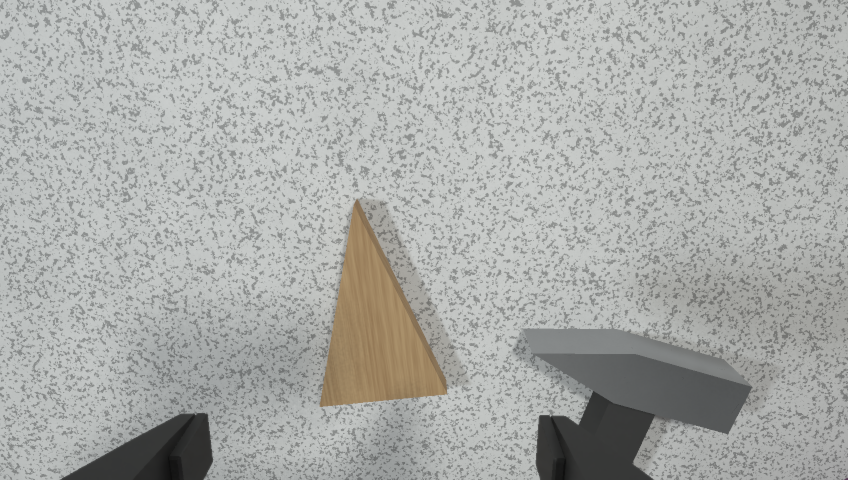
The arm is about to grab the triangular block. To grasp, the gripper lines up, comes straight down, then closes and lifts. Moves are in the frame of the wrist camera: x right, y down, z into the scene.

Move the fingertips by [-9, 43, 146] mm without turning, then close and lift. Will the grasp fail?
Yes

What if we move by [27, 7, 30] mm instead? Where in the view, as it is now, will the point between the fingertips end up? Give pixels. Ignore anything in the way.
[489, 428]

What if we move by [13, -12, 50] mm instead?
[431, 340]

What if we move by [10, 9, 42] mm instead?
[423, 421]
